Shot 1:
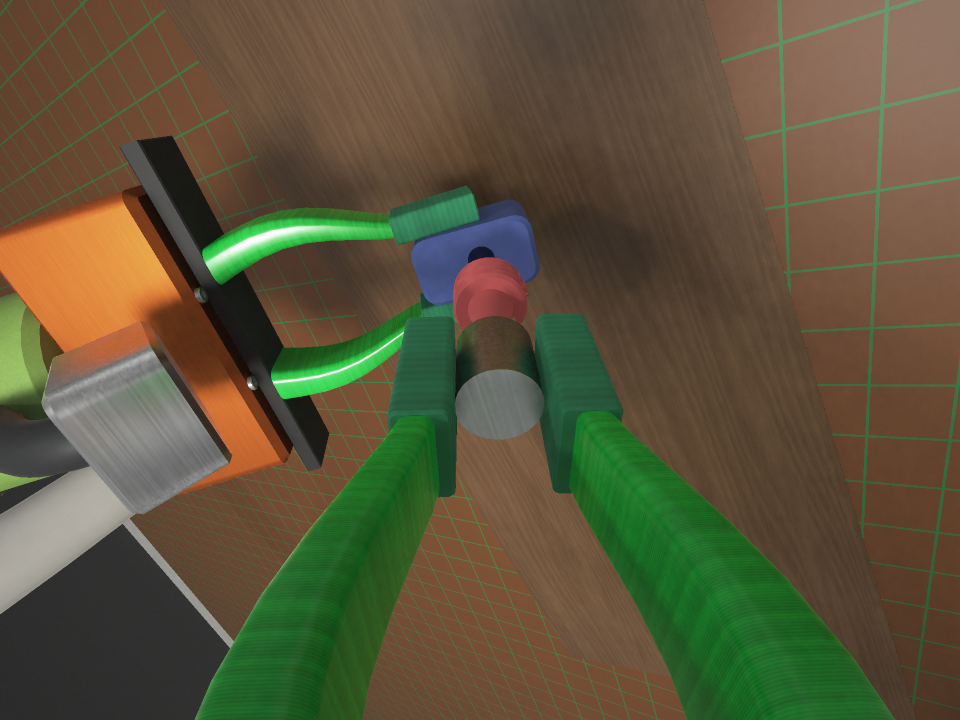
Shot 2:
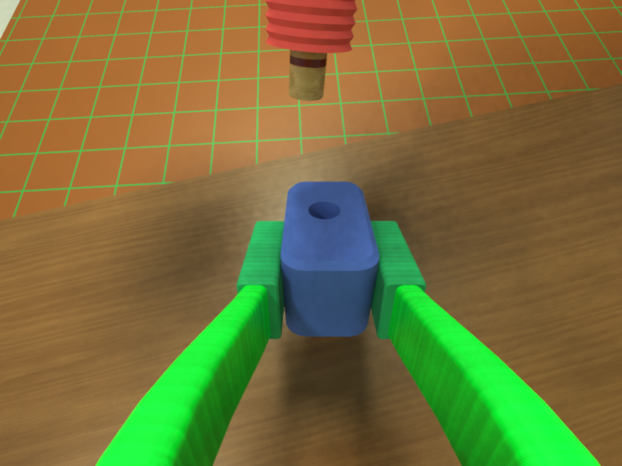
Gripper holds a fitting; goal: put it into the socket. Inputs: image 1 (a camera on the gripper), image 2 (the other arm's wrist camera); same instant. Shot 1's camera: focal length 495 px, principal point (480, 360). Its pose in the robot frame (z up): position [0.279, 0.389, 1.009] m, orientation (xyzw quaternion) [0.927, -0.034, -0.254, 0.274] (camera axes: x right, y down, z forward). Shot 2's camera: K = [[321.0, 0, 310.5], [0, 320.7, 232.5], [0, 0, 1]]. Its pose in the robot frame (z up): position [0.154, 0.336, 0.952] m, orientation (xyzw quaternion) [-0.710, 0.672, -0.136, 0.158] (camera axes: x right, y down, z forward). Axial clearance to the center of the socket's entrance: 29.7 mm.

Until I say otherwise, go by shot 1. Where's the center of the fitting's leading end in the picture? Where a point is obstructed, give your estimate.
(487, 274)
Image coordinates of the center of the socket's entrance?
(481, 259)
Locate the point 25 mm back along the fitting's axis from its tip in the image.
(491, 318)
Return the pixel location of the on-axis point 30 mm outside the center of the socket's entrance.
(484, 292)
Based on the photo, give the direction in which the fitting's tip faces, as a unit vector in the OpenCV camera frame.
[-0.03, -0.55, 0.83]
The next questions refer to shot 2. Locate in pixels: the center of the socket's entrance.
(324, 210)
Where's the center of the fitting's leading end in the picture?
(306, 95)
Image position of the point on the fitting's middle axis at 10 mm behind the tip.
(309, 46)
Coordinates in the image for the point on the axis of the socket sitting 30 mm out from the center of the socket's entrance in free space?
(327, 97)
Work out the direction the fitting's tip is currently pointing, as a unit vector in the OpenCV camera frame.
[-0.07, 0.79, 0.61]
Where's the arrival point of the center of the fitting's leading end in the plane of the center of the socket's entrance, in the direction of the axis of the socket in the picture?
(306, 205)
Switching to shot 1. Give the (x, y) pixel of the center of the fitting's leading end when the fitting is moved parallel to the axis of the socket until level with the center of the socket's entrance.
(484, 244)
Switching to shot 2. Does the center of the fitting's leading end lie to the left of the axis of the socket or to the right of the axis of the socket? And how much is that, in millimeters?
5 mm left
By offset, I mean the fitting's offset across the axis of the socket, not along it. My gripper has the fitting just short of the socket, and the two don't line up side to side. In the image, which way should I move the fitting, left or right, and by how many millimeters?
Right, 5 mm
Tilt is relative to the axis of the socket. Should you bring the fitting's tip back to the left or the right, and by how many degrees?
The right, 4°
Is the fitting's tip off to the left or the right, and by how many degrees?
The left, 4°
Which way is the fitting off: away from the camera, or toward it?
away
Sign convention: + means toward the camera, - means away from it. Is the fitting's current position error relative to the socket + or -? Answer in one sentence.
The error is -.
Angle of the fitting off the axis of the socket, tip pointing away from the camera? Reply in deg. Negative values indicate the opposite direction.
+1
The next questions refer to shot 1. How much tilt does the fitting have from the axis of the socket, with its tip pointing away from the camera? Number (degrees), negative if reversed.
-4
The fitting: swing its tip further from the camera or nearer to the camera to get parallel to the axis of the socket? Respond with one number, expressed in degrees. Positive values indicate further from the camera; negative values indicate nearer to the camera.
+4
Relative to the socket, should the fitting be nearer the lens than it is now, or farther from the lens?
Farther
